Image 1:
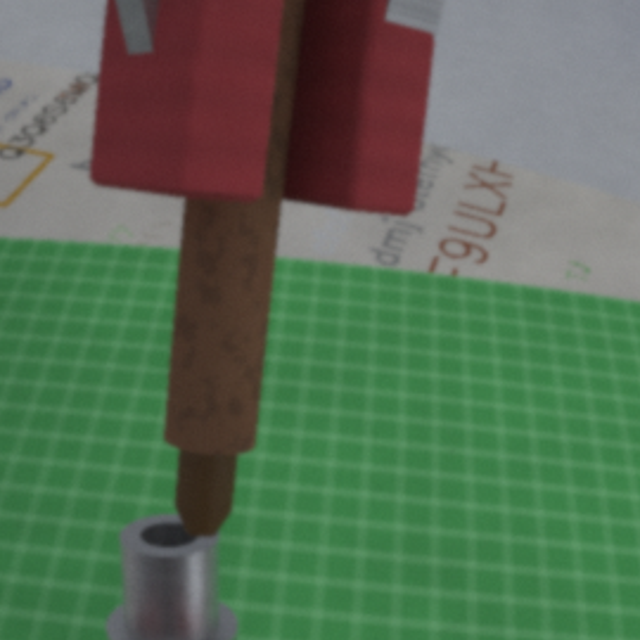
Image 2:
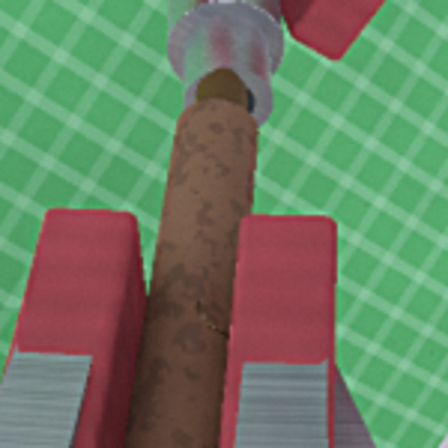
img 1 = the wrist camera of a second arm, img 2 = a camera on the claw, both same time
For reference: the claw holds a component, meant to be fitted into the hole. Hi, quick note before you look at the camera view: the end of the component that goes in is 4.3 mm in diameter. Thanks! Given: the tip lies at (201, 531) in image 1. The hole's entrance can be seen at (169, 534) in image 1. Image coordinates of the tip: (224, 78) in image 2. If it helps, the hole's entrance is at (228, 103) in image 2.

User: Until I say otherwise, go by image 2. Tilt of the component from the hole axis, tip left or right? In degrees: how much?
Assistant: right, 6°
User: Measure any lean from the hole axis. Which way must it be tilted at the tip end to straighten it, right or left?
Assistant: left
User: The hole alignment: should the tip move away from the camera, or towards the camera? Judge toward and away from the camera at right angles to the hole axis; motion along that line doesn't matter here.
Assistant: away
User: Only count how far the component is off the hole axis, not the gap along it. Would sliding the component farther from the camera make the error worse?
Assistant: No
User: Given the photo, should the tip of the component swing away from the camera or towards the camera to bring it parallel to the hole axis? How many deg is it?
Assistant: 0°
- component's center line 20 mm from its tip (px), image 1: (226, 263)
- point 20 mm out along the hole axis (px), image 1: (166, 281)
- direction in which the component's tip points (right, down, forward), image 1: [-0.11, 0.94, 0.33]
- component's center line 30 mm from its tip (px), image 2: (189, 354)
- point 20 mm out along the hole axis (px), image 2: (238, 268)
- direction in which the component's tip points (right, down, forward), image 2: [0.05, -0.56, 0.82]
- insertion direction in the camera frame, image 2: [-0.06, -0.56, 0.83]
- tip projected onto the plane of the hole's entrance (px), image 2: (223, 65)
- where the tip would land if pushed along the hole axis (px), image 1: (201, 553)
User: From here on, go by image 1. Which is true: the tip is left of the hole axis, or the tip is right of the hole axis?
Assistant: right
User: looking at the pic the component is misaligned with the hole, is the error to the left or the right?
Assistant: to the right
